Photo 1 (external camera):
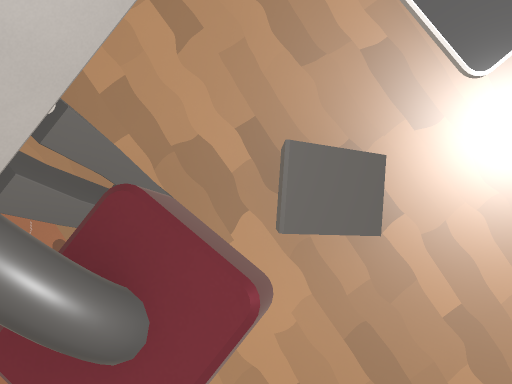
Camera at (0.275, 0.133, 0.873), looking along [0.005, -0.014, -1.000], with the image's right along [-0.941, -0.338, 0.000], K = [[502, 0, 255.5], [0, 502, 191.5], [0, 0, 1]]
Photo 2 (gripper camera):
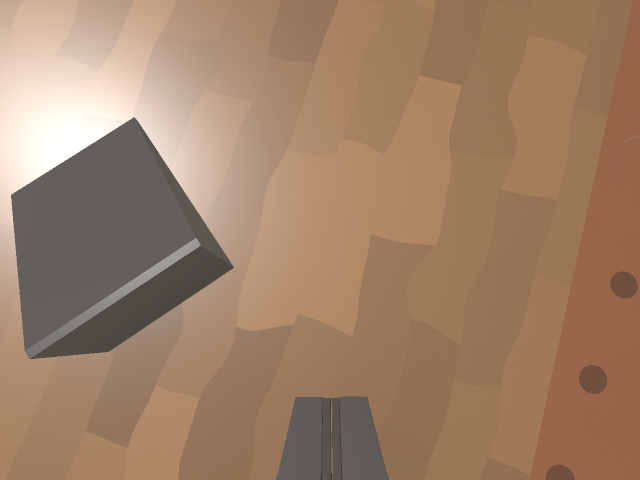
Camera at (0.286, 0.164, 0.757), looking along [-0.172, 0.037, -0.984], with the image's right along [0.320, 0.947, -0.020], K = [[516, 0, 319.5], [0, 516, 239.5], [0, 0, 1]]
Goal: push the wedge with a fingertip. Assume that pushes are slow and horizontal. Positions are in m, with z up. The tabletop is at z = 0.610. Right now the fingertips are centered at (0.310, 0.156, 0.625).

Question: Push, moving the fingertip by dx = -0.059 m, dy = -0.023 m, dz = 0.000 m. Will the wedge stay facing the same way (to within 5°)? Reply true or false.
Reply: false

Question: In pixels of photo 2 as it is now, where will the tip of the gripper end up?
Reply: (174, 241)

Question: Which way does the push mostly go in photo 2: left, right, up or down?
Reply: up

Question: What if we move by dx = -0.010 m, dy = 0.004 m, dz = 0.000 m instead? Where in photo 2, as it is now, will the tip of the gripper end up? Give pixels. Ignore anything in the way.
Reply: (332, 390)

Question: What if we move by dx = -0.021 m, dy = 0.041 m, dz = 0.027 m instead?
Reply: (491, 294)
